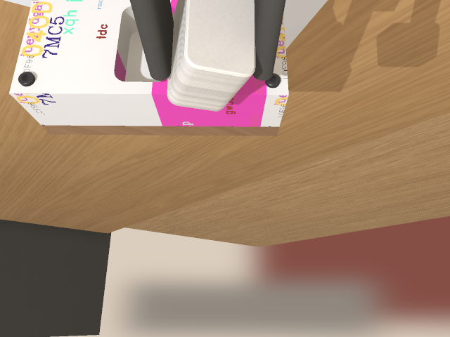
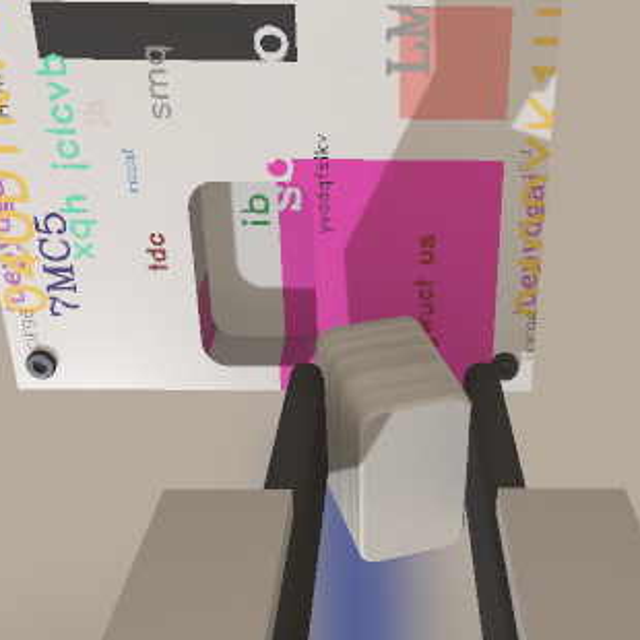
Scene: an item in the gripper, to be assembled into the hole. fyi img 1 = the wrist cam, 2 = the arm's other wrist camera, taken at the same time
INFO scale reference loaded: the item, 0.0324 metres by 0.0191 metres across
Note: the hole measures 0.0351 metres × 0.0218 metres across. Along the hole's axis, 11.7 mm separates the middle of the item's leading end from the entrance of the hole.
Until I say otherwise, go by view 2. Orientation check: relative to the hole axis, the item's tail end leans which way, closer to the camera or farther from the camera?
farther
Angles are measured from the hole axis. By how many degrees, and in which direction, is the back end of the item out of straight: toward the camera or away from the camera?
4°, away from the camera
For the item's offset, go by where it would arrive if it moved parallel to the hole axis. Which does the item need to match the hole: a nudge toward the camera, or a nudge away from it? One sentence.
It needs a nudge toward the camera.
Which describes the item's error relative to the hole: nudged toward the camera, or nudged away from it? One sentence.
It's nudged away from the camera.
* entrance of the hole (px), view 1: (147, 41)
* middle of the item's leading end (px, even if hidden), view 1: (197, 62)
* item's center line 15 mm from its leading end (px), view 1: (210, 38)
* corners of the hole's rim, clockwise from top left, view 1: (122, 5), (178, 5), (173, 82), (112, 81)
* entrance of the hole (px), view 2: (255, 278)
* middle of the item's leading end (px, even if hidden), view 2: (367, 397)
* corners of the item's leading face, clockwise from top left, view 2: (318, 330), (416, 315), (411, 455), (322, 473)
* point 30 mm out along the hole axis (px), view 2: (235, 348)
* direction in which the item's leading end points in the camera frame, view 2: [-0.33, -0.61, 0.72]
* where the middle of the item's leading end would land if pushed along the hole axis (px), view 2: (368, 368)
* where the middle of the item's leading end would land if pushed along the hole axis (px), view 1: (200, 83)
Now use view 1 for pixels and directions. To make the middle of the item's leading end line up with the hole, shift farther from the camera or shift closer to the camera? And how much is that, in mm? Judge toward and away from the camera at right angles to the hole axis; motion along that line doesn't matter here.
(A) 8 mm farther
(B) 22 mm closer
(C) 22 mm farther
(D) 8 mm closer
C
